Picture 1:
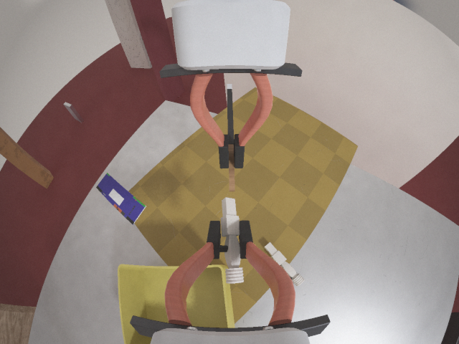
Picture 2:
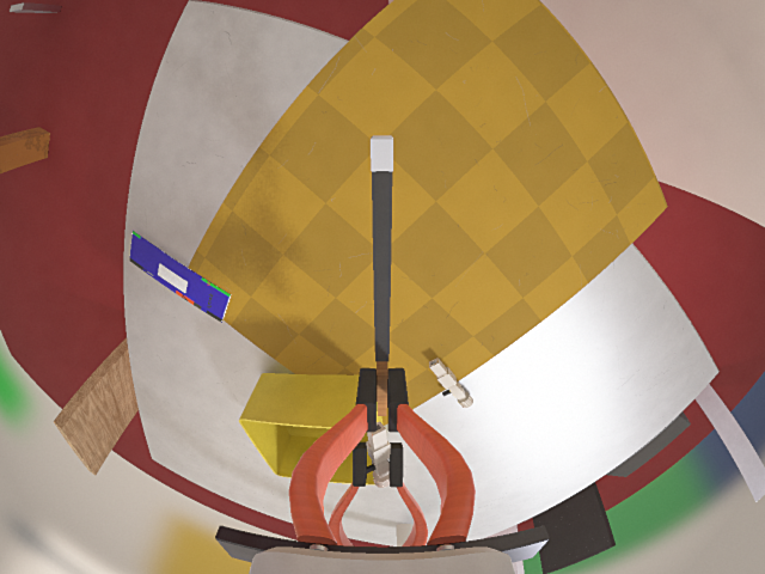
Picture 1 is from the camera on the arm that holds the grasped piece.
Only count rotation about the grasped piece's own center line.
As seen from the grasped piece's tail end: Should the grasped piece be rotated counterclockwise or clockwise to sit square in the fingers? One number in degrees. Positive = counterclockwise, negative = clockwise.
30
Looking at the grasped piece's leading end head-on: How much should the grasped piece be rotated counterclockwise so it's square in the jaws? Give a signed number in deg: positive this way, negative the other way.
-30
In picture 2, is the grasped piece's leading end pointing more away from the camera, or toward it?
Toward
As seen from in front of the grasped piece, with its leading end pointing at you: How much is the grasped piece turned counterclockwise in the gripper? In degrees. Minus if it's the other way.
30
